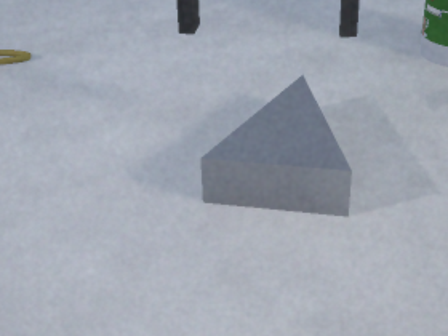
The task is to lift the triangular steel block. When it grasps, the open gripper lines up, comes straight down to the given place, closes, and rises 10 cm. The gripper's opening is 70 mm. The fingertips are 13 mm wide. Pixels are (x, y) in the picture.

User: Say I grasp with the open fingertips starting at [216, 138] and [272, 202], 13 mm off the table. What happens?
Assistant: It slips out of the fingers as they lift.
